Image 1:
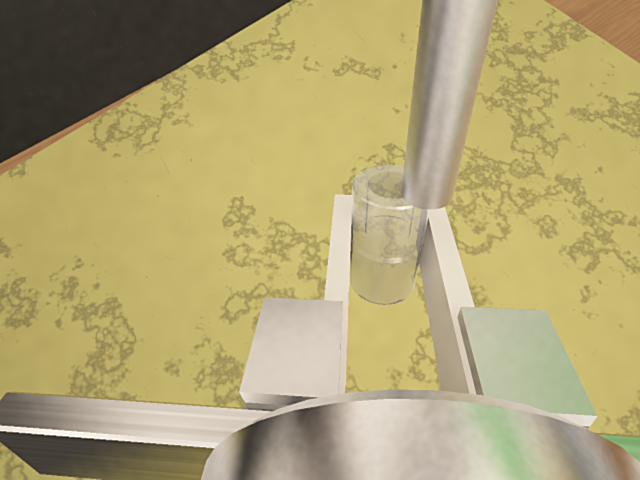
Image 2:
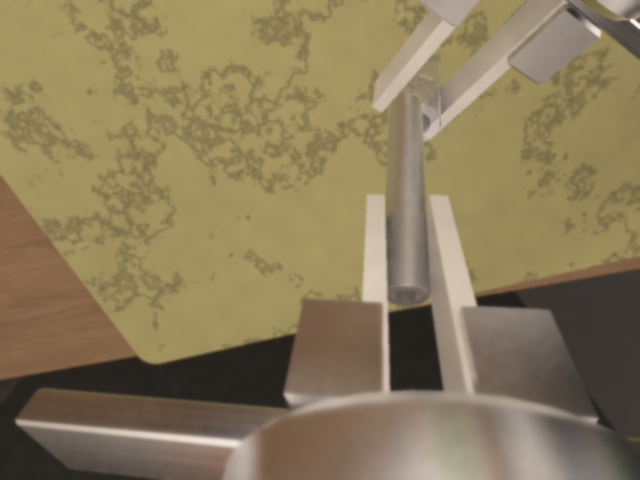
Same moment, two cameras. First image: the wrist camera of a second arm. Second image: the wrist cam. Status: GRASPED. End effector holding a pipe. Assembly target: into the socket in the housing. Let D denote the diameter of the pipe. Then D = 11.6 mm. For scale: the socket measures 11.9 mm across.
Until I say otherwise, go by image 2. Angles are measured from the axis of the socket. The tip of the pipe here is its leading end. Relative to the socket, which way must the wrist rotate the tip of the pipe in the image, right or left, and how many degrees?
Right, 2 degrees

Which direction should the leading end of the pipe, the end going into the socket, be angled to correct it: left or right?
right

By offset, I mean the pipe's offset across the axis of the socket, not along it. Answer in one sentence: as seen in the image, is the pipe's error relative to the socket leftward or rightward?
Its error is leftward.

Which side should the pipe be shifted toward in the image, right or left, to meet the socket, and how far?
Right, 3.5 mm

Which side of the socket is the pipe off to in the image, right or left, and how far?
Left, 3.5 mm

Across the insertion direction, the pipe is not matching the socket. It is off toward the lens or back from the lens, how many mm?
Toward the lens, 7.9 mm.
